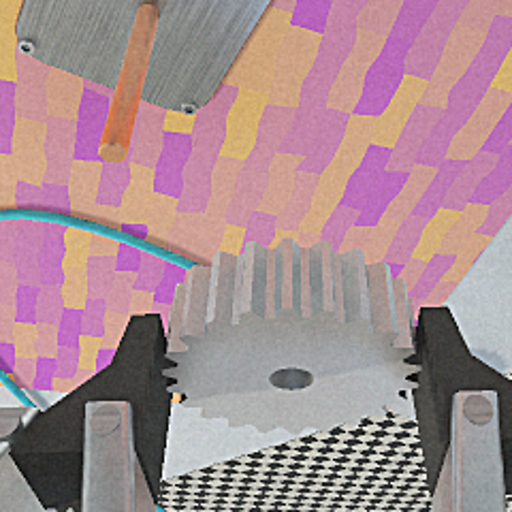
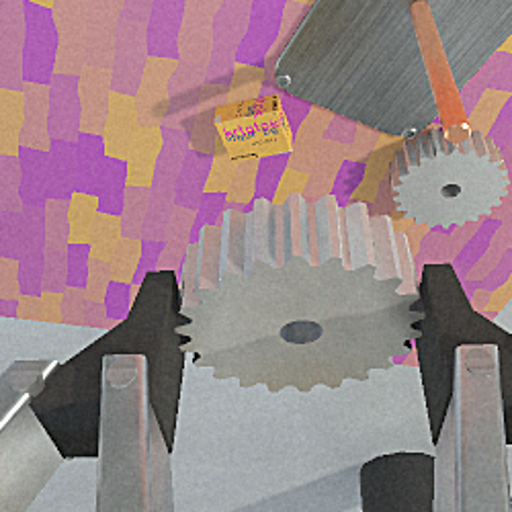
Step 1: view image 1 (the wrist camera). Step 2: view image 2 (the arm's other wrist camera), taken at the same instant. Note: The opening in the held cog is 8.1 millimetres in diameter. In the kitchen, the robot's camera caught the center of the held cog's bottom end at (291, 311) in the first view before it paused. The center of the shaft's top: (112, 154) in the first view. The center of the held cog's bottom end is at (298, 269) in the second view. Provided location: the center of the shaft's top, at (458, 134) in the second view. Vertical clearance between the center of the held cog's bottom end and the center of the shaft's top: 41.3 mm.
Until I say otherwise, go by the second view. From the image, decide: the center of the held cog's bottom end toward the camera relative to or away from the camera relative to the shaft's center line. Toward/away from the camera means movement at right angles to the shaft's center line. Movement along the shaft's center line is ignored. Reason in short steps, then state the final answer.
The second view: leading end at (298, 269), shaft at (458, 134)
The first view: leading end at (291, 311), shaft at (112, 154)
Let g be the gap along the axis, d the offset away from the second view's camera, and s the offset to the right in the second view
s ≈ -40.7 mm
In the second view it looks 17.6 mm out along the axis: 0.71 g + 0.69 d + 0.12 s = 17.6
In the first view it looks 22.0 mm out along the axis: 0.73 g - 0.59 d + 0.35 s = 22.0
Solving: g = 41.5 mm, d = -10.1 mm
So: toward

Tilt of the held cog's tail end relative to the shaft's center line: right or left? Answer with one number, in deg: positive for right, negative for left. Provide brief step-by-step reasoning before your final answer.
Leading end at (298, 269)
10 mm back along its center line: (300, 314)
If it were straight, that would be at (299, 314)
The difference has a component of 1.1 px right
At about 5.18 px/mm, that's 1.1 / 5.18 = 0.2 mm
Its tail end leans asin(0.2 / 10) = 1° that way, so its leading end points left
So: +1
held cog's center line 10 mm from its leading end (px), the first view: (291, 360)
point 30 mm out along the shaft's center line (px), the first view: (84, 259)
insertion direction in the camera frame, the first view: [-0.03, -0.66, 0.75]
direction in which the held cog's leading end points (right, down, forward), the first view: [0.00, -0.66, 0.75]
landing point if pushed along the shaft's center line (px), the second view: (296, 130)
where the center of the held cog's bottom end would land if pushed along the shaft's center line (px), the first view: (288, 159)

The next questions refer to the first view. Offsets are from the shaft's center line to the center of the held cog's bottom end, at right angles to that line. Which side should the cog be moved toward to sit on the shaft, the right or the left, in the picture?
left
